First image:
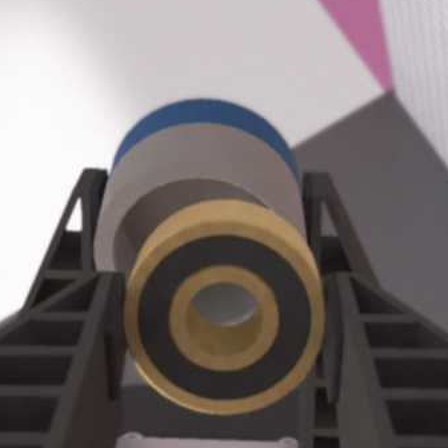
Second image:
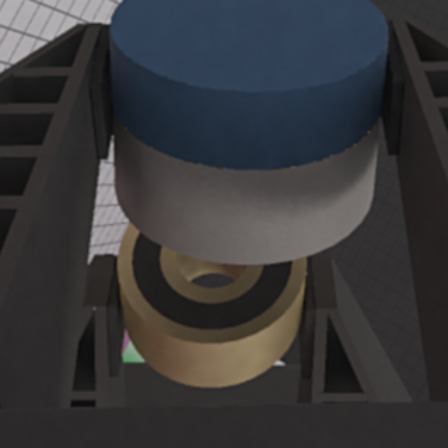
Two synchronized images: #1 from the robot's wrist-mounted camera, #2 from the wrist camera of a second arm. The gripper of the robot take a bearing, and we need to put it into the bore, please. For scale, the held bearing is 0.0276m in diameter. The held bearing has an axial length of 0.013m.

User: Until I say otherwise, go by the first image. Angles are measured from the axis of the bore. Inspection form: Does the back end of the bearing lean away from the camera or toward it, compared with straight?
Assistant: The back end leans 17° toward the camera.
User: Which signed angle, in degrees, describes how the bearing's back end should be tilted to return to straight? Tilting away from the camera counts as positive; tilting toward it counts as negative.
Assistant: +17°
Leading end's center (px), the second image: (212, 256)
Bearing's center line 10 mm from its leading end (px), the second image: (212, 293)
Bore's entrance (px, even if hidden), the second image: (244, 179)
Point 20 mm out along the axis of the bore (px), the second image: (240, 294)
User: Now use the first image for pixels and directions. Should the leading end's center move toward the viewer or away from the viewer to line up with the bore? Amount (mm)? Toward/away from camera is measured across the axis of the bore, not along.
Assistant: 4.4 mm away
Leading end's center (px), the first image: (225, 292)
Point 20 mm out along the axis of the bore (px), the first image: (196, 328)
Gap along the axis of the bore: 16.7 mm
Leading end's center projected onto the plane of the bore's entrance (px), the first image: (226, 233)
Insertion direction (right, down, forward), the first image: [0.01, -0.53, 0.84]
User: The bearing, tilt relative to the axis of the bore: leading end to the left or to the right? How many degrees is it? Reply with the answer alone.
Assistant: 1 degree right
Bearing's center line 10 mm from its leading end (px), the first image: (224, 313)
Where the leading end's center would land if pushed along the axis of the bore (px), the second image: (214, 160)
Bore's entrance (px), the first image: (200, 255)
